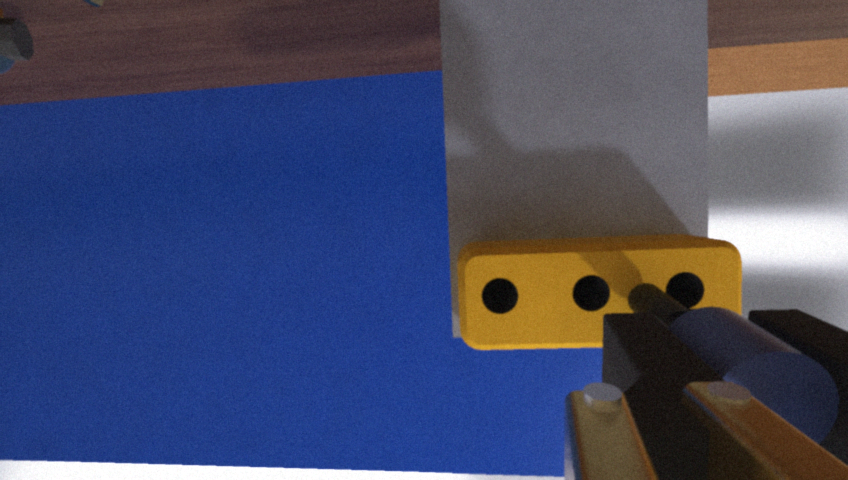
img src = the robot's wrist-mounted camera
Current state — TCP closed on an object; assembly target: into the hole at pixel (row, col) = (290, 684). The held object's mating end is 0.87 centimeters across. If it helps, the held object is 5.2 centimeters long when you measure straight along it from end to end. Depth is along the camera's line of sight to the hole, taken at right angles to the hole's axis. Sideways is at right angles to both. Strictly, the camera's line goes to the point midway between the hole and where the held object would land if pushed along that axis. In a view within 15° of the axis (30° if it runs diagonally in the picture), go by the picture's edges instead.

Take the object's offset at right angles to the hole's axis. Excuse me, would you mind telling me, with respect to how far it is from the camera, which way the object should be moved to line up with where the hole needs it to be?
Farther from the camera

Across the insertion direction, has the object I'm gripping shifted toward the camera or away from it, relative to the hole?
It has shifted toward the camera.

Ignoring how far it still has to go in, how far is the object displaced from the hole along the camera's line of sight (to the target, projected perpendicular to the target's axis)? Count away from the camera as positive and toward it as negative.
-9.9 mm

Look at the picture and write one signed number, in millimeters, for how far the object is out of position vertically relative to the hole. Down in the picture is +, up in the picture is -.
+6.2 mm

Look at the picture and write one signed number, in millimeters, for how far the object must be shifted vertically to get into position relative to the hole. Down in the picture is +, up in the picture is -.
-6.2 mm

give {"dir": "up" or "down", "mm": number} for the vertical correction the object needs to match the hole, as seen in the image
{"dir": "up", "mm": 6.2}

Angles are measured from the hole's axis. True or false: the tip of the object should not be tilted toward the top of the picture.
True

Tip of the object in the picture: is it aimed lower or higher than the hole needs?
higher
